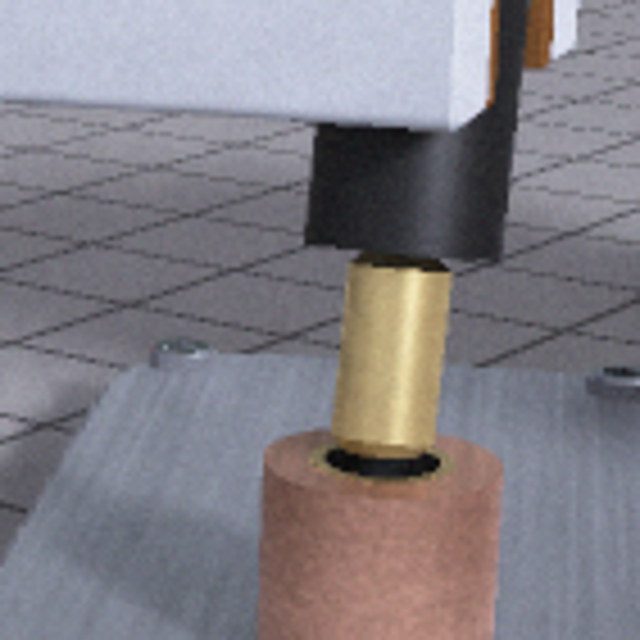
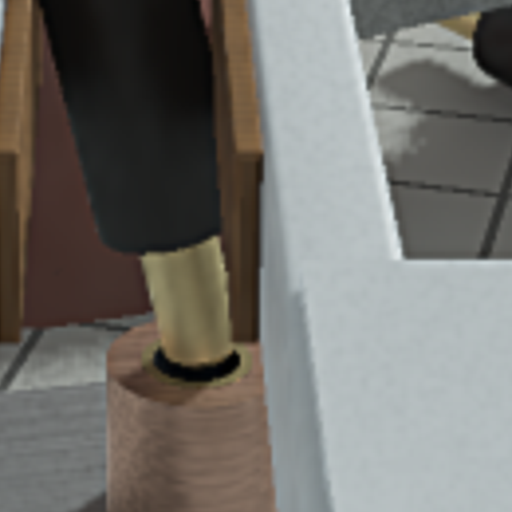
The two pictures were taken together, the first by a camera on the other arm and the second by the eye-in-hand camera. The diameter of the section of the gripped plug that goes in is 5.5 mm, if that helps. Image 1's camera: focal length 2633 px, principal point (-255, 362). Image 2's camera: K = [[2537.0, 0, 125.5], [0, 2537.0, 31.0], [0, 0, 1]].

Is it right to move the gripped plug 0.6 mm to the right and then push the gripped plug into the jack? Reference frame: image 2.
No. That move goes the wrong way. Swing the gripped plug's top 13 degrees to the right, pivoting on its leading end. Move the gripped plug 0.6 mm to the left. Then push it straight in.
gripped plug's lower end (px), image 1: (380, 454)
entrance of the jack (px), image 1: (382, 461)
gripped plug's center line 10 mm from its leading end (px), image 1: (399, 271)
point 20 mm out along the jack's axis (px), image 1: (399, 99)
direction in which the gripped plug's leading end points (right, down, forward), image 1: [-0.09, 0.99, 0.08]
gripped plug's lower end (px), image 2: (204, 353)
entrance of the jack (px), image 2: (196, 360)
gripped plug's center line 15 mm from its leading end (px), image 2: (159, 165)
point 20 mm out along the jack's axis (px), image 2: (200, 102)
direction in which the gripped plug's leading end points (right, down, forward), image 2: [0.22, 0.90, 0.37]
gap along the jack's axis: 0.6 mm
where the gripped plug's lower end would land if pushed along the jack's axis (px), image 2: (204, 360)
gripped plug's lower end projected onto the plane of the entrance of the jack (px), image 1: (379, 464)
